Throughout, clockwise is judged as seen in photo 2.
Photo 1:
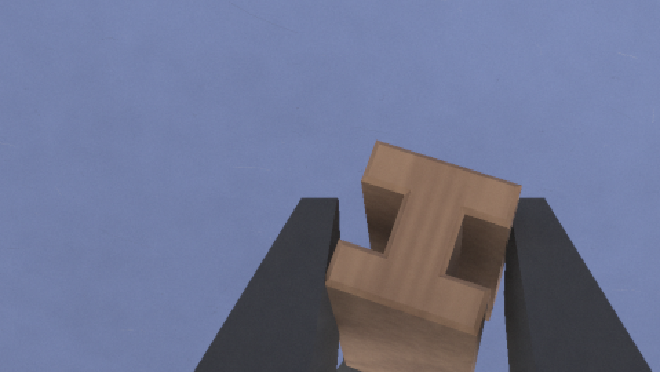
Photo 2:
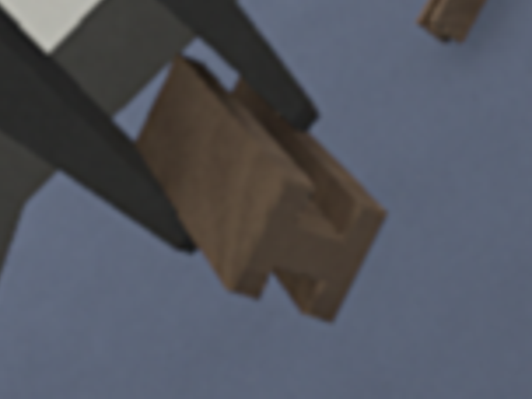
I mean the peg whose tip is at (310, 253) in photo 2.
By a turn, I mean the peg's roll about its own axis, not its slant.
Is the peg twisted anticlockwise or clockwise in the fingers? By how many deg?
Anticlockwise, 18°
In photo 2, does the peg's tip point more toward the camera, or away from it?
Toward
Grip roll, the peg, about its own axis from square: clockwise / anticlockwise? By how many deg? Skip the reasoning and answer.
Anticlockwise, 18°
